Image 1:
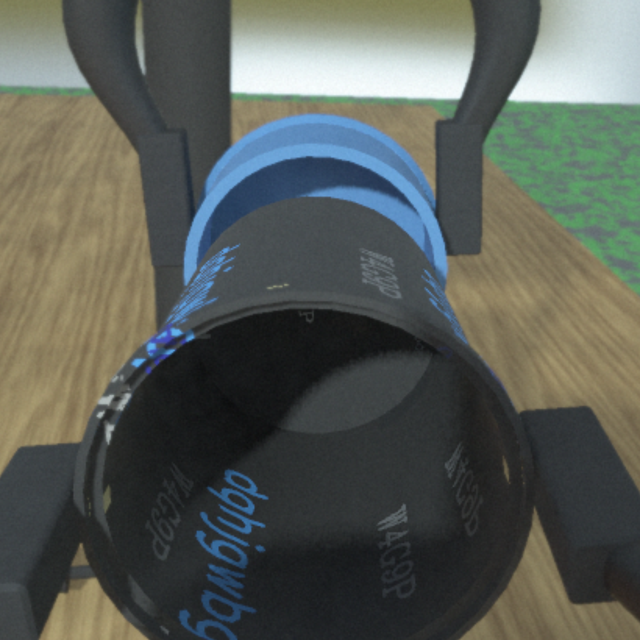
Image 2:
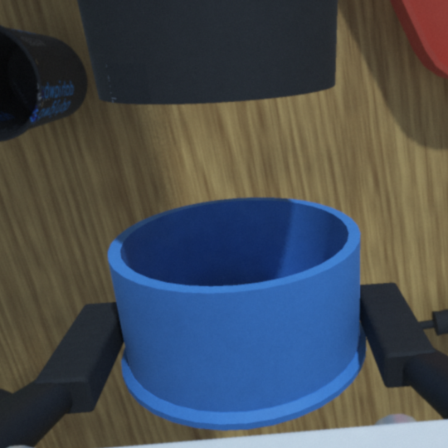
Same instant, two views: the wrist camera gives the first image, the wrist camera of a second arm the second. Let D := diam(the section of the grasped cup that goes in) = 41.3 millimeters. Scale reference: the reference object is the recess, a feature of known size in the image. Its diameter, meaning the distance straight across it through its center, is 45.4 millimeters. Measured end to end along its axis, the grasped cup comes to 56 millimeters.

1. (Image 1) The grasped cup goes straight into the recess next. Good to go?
Yes. It's lined up and straight, so push it straight in.
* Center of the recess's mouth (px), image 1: [316, 274]
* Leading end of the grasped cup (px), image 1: [316, 321]
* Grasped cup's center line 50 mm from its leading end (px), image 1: [309, 478]
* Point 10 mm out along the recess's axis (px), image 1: [315, 291]
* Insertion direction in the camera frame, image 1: [-0.06, -0.35, 0.93]
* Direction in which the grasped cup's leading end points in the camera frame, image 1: [-0.06, -0.35, 0.94]
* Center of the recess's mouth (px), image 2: [236, 234]
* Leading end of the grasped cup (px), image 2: [219, 88]
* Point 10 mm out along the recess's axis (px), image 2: [232, 187]
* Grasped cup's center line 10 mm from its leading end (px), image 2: [214, 28]
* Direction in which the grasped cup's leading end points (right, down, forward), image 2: [0.04, 0.93, 0.37]
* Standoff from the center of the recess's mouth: 29 mm
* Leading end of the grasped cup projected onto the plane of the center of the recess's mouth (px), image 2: [233, 237]
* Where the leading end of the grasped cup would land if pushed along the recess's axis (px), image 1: [319, 267]
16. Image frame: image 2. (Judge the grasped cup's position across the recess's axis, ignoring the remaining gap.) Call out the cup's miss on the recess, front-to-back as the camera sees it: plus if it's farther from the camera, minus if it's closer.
-1 mm
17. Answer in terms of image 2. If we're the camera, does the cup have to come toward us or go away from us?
away from us
